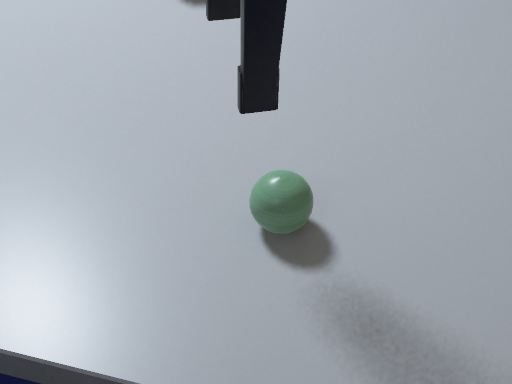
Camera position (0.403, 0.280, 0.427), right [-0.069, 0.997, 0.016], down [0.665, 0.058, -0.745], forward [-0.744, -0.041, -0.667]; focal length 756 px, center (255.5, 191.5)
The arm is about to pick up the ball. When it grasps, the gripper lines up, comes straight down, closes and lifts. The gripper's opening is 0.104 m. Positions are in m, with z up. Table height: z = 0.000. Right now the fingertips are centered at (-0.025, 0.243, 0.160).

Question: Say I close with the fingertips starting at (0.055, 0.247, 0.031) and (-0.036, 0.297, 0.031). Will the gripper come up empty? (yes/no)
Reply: yes
